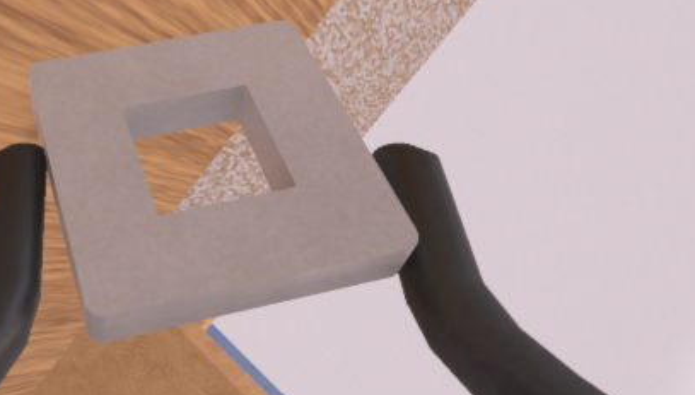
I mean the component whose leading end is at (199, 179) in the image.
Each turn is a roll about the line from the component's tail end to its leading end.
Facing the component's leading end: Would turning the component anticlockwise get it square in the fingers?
yes

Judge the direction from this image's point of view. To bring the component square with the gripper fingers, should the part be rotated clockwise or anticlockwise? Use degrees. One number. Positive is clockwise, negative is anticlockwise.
13
